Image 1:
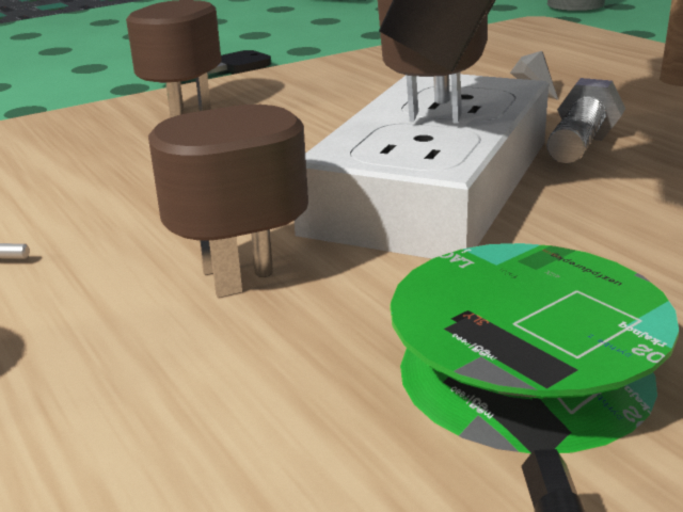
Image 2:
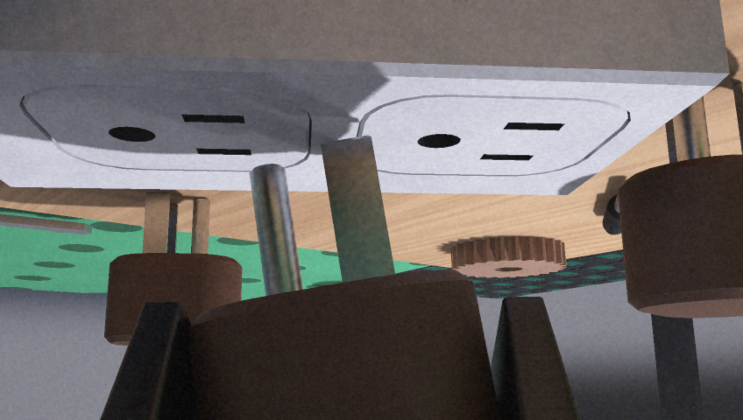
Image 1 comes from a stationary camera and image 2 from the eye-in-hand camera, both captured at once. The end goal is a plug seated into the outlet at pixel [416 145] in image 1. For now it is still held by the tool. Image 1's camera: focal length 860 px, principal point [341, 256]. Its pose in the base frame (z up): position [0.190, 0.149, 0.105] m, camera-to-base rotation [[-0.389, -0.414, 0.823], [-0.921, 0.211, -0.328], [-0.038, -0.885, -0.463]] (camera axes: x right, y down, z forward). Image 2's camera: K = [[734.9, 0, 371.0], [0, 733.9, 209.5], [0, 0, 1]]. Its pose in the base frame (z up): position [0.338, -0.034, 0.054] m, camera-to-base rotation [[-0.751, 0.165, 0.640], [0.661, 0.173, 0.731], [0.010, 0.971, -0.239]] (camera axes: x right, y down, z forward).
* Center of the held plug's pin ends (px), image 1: [438, 110]
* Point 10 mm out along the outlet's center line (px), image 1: [416, 110]
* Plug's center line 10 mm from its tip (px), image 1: [437, 78]
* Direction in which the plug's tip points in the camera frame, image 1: [0.11, 0.81, 0.58]
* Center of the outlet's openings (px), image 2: [482, 142]
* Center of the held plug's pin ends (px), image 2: [310, 160]
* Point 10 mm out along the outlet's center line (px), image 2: [485, 214]
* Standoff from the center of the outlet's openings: 3 mm
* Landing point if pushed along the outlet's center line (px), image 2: [311, 141]
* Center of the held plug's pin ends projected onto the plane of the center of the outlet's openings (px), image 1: [438, 119]

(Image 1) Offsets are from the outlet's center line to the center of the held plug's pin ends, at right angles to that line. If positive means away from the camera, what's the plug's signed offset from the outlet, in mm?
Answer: +22 mm

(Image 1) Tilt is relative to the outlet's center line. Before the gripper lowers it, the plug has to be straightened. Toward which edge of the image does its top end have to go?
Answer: Right

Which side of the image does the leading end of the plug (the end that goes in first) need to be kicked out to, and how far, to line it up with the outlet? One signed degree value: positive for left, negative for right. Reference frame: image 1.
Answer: 3°

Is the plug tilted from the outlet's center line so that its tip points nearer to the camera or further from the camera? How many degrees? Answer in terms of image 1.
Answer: 8° further

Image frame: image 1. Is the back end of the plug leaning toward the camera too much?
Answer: Yes

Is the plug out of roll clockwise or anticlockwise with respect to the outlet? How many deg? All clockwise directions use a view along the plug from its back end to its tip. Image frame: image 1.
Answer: 7° anticlockwise

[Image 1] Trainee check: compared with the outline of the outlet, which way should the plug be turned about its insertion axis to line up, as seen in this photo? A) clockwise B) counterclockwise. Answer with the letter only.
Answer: A

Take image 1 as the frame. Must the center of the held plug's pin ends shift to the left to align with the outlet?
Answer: Yes

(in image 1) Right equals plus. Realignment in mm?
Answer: -6 mm

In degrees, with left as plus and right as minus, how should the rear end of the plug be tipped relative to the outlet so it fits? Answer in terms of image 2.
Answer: +9°

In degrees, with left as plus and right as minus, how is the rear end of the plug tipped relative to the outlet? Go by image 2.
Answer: -9°
